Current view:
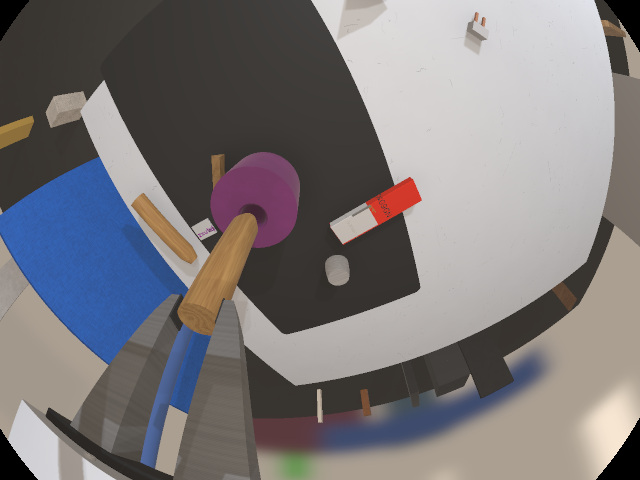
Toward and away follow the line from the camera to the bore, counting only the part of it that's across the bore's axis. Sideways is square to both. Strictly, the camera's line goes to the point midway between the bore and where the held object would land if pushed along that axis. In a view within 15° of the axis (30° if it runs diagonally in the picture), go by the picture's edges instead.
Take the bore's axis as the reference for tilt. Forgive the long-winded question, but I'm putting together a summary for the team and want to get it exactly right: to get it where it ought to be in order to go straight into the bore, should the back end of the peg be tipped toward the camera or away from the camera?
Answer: Away

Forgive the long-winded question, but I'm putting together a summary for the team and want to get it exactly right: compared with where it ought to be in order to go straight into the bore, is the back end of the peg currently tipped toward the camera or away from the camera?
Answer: Toward

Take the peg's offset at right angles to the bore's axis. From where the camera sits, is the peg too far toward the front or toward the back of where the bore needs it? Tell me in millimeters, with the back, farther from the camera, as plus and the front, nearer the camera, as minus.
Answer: +2.6 mm

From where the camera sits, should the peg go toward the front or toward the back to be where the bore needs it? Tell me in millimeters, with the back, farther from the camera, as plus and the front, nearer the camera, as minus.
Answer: -2.6 mm

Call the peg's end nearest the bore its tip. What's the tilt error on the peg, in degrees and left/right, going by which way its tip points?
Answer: 1.5° right

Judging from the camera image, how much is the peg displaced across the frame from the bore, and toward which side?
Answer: 2.6 mm toward the left
